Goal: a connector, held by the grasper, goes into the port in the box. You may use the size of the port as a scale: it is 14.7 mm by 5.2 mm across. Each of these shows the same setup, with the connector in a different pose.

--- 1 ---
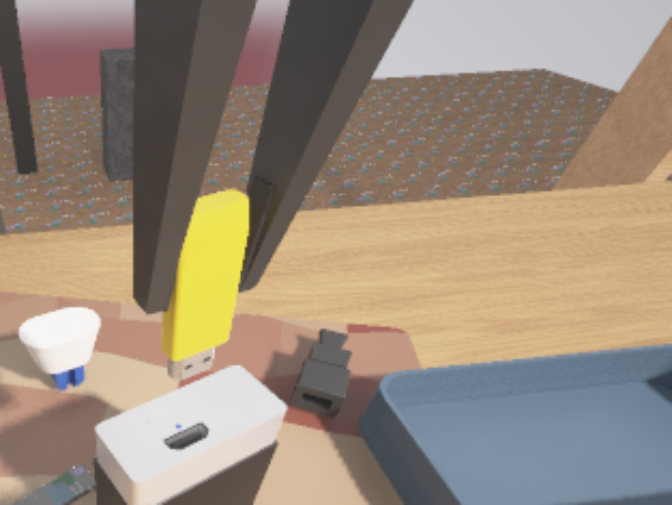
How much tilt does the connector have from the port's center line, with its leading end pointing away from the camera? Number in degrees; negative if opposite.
-1

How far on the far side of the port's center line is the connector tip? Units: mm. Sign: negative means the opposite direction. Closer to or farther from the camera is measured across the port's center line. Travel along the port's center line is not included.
+2.2

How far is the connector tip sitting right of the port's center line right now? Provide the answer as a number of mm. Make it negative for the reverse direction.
-2.2
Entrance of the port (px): (188, 437)
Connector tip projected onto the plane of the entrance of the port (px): (182, 431)

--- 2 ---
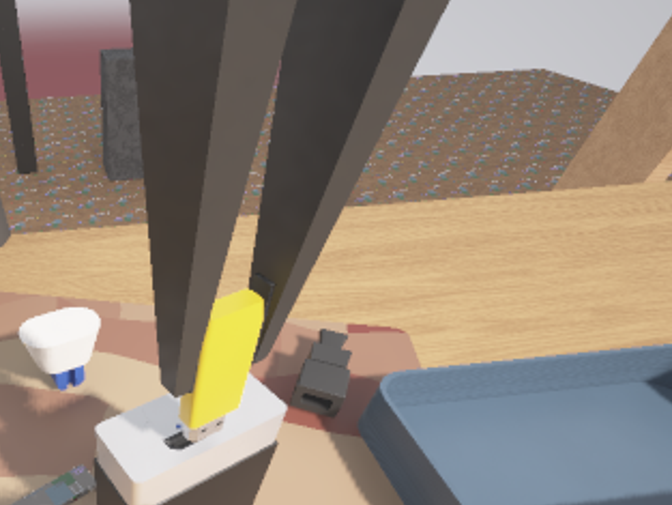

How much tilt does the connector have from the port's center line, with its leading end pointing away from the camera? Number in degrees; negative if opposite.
0

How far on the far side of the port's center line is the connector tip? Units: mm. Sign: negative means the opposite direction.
-1.4

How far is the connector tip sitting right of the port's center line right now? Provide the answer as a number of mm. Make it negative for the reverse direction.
+5.0
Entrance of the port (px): (188, 437)
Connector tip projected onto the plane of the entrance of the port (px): (202, 443)

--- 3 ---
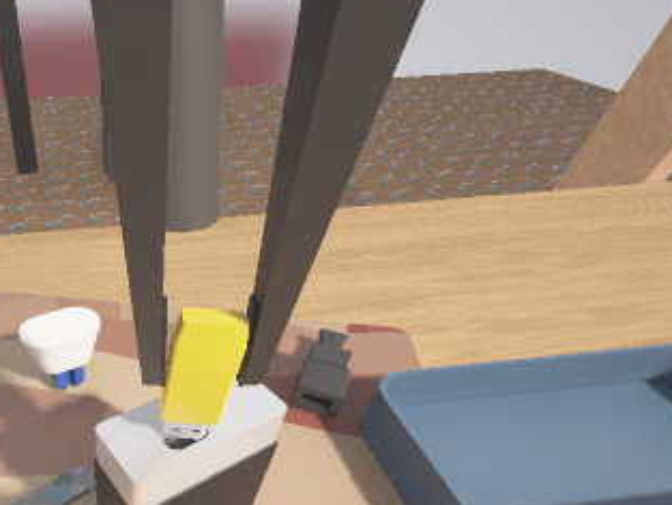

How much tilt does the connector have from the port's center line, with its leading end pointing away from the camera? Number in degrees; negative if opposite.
+1

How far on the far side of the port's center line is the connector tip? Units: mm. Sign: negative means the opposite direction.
+0.2

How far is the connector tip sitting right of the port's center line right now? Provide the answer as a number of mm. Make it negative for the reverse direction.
-1.6
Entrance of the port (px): (188, 437)
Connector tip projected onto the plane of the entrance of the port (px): (183, 435)

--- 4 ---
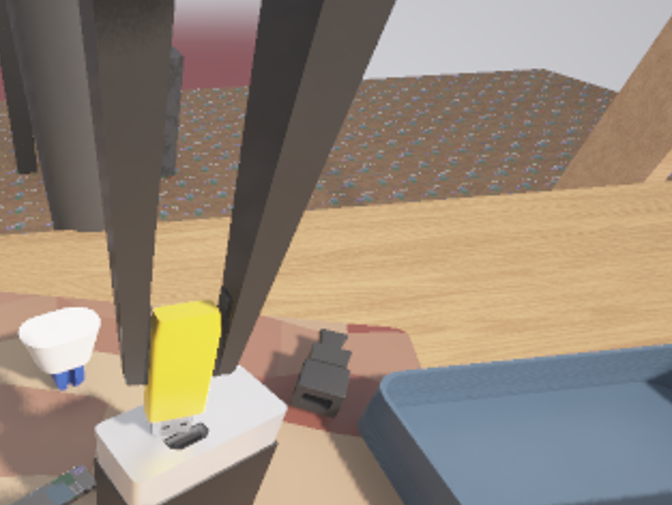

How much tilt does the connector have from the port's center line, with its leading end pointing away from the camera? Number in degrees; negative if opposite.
0

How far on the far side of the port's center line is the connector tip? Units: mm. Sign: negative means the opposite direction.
+1.7

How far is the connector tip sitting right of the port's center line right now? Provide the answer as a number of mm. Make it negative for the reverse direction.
-5.7
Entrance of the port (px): (188, 437)
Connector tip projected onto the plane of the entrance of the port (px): (171, 431)
